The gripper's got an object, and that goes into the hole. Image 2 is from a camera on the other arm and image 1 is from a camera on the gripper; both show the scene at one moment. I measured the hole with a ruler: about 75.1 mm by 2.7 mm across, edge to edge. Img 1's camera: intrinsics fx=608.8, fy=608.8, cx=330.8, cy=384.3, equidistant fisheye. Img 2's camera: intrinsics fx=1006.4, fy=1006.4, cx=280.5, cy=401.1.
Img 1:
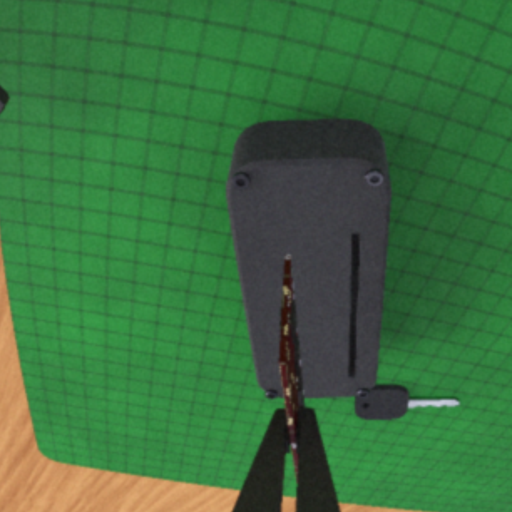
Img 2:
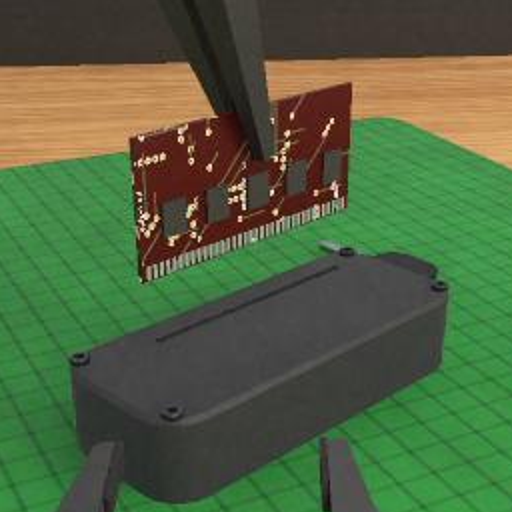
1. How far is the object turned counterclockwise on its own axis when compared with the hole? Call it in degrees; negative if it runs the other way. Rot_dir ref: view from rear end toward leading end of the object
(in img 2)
+1

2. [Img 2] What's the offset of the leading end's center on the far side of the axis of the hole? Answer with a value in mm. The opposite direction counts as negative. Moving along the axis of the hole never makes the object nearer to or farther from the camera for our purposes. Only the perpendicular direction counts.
-26

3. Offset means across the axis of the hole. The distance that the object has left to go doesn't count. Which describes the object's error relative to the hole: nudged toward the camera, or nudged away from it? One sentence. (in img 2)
It's nudged toward the camera.

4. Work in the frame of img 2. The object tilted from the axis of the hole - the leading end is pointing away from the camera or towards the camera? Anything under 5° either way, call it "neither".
neither
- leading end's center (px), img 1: (296, 345)
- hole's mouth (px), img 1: (353, 315)
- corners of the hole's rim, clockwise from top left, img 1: (351, 235), (360, 235), (355, 376), (348, 376)
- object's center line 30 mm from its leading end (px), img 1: (294, 430)
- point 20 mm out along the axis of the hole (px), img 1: (356, 359)
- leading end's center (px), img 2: (251, 242)
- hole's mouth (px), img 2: (253, 300)
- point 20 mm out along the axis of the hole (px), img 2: (253, 238)
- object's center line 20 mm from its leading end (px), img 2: (251, 168)
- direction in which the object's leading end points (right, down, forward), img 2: [-0.01, 0.86, 0.51]
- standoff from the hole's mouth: 29 mm
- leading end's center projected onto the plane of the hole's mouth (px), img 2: (252, 341)
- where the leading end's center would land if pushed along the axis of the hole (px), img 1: (298, 278)
